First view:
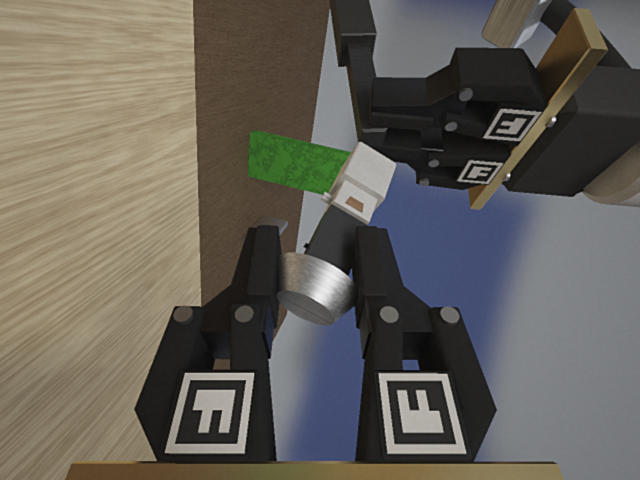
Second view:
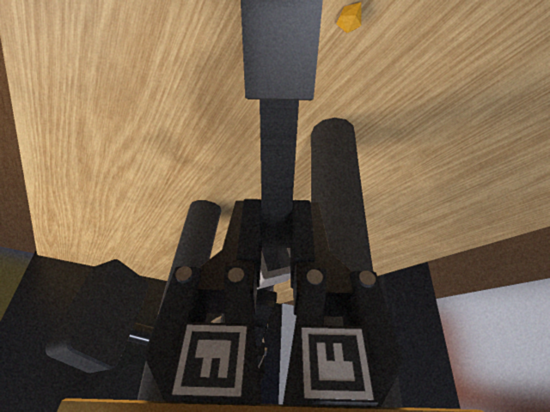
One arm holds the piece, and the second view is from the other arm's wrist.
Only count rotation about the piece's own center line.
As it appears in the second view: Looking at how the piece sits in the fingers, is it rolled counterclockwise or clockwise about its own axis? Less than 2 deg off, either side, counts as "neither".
Counterclockwise

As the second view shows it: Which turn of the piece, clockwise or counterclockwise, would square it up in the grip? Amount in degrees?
23 deg clockwise

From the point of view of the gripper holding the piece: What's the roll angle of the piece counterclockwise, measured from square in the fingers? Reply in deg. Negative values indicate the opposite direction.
-23

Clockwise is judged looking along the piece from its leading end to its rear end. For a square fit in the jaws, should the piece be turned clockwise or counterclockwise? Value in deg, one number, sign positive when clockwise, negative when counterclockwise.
23
